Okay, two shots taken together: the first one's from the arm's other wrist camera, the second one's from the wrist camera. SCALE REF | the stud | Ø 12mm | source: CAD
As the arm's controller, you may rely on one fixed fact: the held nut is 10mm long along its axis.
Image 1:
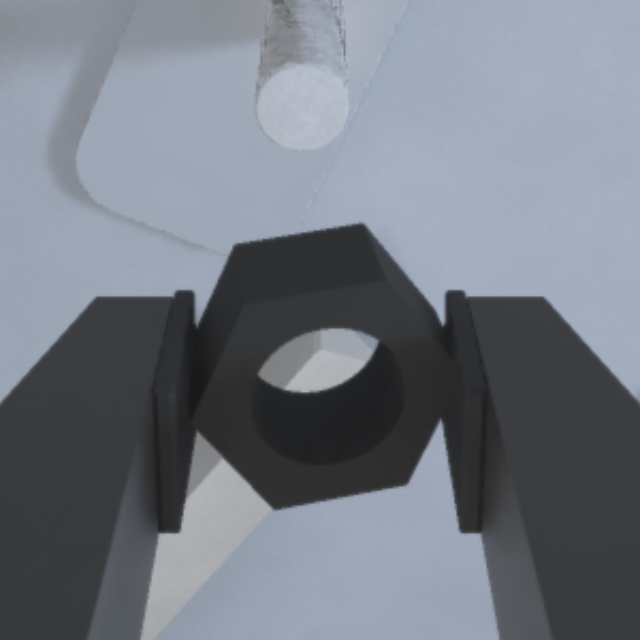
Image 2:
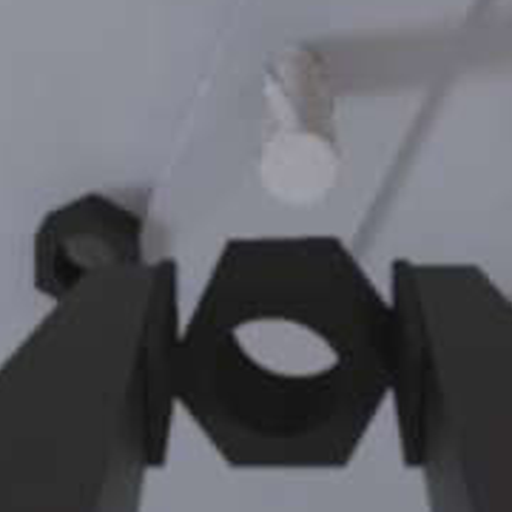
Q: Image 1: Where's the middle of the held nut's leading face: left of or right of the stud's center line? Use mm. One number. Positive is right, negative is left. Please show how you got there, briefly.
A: Leading end at (311, 329), stud at (301, 109)
Gap along the axis ≈ 46.1 mm
Pushed straight on, it lands at (313, 128)
Its miss has a component of 12.7 px right
Scale that way ≈ 8.13 px/mm
Offset = 12.7 / 8.13 = 1.6 mm
Answer: 1.6

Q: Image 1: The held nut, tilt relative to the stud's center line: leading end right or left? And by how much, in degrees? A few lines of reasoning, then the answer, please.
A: Leading end at (311, 329)
10 mm back along its center line: (328, 396)
If it were straight, that would be at (310, 397)
The difference has a component of 18.5 px right
At about 12.57 px/mm, that's 18.5 / 12.57 = 1.5 mm
Its tail end leans asin(1.5 / 10) = 9° that way, so its leading end points left
Answer: left, 9°

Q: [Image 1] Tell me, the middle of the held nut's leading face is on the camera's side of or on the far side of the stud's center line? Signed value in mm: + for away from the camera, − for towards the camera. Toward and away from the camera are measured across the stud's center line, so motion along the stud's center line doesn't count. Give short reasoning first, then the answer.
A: Image 1: leading end at (311, 329), stud at (301, 109)
Image 2: leading end at (292, 321), stud at (300, 169)
Let g be the gap along the axis, d the offset away from image 1's camera, and s the offset to the right in image 1
s ≈ 1.6 mm
In image 1 it looks 19.2 mm out along the axis: 0.37 g + 0.93 d - 0.01 s = 19.2
In image 2 it looks 15.4 mm out along the axis: 0.39 g - 0.92 d - 0.06 s = 15.4
Solving: g = 45.6 mm, d = 2.5 mm
Answer: 2.5

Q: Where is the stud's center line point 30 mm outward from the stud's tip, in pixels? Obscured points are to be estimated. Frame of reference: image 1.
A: (297, 219)

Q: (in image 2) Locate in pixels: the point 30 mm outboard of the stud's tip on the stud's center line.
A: (303, 269)

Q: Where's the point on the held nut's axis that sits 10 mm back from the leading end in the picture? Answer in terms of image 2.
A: (277, 378)

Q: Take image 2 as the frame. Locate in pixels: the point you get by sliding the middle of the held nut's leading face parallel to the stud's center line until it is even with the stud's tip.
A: (289, 152)
